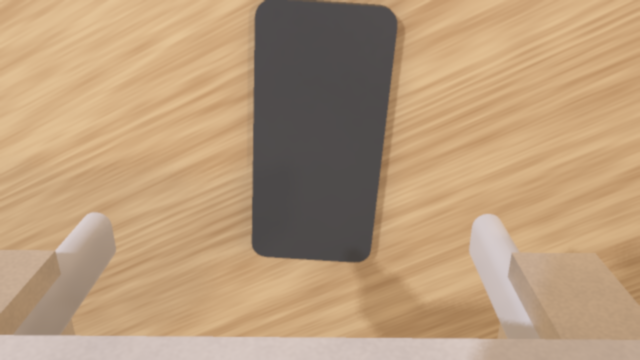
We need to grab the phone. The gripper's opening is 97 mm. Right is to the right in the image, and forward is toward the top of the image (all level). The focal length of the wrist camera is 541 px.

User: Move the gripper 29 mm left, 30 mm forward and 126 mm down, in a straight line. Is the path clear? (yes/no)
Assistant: yes
